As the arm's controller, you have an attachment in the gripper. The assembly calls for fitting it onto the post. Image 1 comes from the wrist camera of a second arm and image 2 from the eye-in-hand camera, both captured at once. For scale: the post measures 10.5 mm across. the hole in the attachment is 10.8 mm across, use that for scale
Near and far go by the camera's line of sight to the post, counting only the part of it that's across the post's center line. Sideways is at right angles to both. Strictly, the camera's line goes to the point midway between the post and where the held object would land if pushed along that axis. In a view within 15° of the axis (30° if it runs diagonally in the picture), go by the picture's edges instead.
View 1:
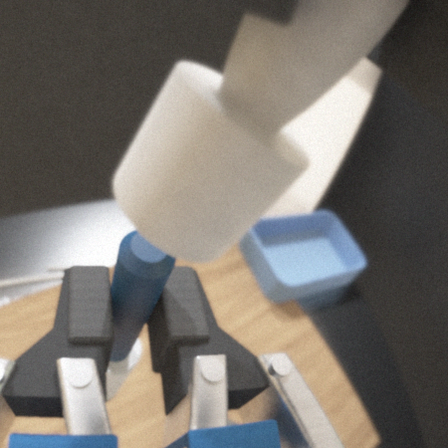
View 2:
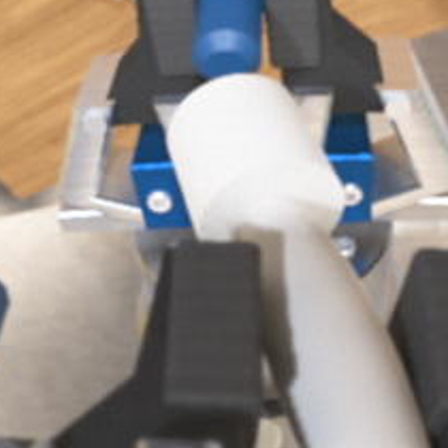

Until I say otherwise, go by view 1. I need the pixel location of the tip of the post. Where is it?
[149, 245]

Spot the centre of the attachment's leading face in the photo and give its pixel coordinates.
[173, 209]

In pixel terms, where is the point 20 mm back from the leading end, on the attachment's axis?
[259, 94]

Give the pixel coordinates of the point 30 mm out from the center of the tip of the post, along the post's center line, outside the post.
[195, 83]

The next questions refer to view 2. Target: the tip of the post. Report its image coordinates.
[226, 66]

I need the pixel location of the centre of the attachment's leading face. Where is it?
[233, 128]

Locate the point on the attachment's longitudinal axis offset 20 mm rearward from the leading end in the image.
[278, 232]

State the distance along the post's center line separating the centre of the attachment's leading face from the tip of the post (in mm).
11 mm

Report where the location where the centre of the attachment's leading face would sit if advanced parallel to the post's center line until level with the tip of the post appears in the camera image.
[235, 74]

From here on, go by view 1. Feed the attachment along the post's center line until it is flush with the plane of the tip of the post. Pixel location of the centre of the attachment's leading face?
[157, 254]

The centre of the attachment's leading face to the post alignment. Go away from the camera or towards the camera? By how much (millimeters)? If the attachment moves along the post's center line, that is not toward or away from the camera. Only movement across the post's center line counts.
Away, 1 mm

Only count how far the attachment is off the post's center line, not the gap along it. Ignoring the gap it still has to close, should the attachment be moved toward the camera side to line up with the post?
No

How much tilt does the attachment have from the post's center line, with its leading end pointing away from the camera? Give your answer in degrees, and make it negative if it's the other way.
-11

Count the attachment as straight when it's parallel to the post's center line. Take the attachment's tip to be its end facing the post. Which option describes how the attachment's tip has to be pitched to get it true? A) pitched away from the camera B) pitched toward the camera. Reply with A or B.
A

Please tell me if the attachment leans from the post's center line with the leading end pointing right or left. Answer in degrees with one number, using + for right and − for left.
-15

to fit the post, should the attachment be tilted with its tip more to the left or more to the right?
right
